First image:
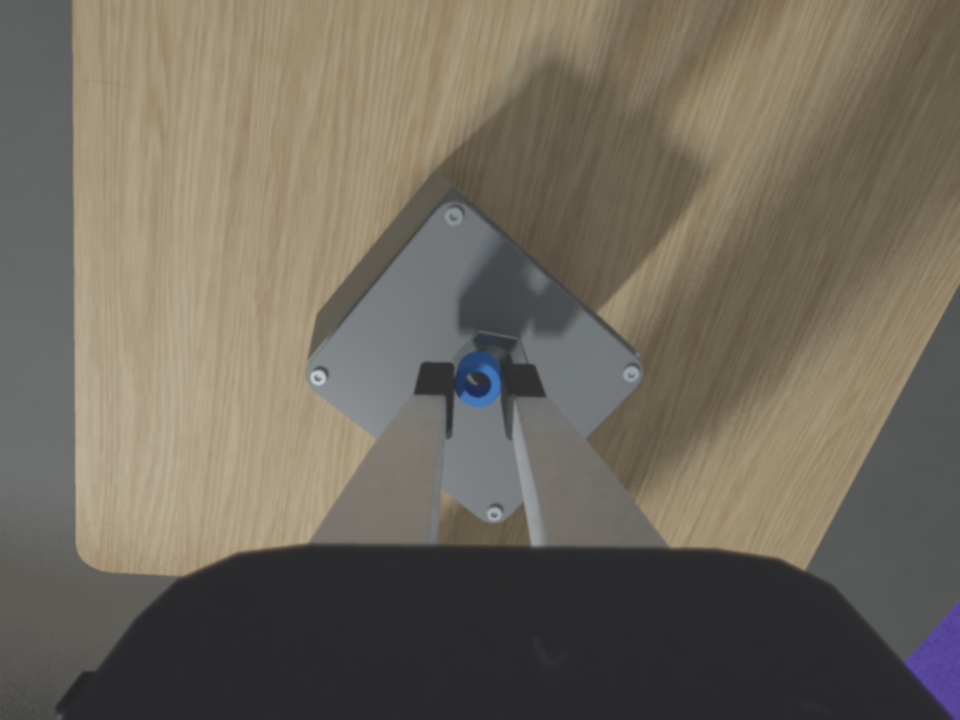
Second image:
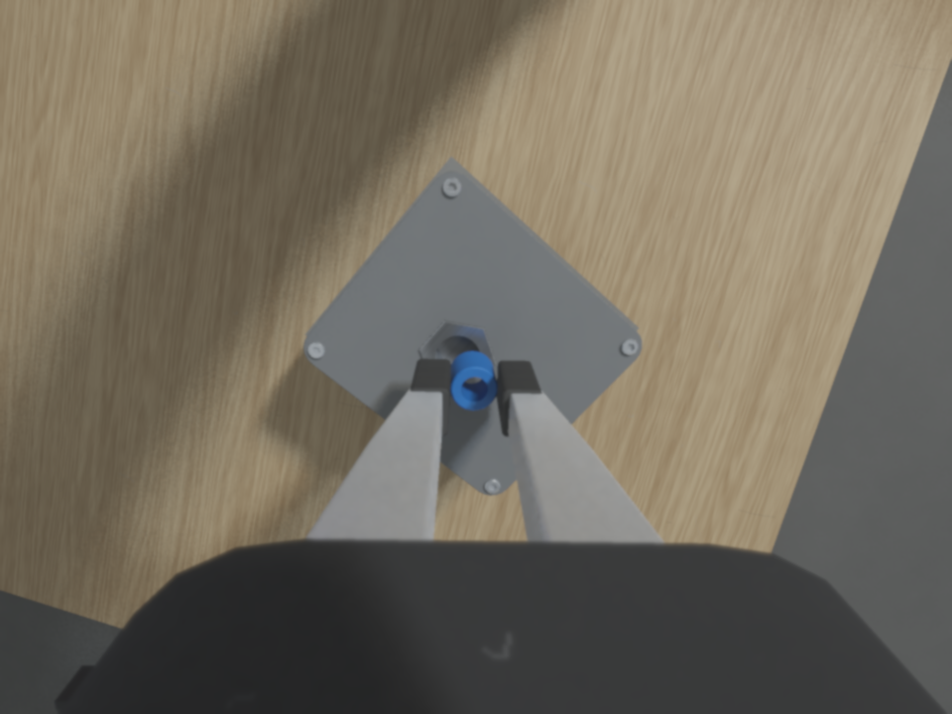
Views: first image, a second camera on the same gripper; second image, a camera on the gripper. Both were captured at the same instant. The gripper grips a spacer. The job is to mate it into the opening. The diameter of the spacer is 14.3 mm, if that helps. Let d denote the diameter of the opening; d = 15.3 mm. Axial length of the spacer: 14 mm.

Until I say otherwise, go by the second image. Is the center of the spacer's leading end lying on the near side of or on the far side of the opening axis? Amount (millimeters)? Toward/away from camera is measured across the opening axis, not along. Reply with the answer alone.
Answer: 2 mm to the far side
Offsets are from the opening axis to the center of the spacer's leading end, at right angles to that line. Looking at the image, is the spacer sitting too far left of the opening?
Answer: No
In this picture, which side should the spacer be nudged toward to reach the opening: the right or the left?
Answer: It should be nudged toward the left.
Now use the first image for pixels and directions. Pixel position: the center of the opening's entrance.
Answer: [491, 367]
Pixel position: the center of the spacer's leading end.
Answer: [478, 372]
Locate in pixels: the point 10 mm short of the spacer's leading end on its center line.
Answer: [478, 380]
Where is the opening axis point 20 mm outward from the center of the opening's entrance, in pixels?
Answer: [494, 386]
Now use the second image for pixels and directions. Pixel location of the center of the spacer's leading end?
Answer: [471, 371]
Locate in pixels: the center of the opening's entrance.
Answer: [457, 357]
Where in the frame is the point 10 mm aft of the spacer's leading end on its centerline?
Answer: [473, 383]
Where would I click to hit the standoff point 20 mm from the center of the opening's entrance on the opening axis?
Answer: [457, 377]
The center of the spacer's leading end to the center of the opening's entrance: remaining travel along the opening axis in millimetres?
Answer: 11 mm
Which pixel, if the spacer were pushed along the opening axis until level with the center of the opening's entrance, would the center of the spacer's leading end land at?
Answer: [471, 361]
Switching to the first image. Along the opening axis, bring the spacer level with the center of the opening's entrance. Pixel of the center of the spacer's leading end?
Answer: [478, 363]
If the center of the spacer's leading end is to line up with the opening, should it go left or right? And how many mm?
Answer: 4 mm right
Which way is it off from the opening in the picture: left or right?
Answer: Left
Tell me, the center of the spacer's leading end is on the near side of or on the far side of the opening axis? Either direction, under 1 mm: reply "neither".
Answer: Near side
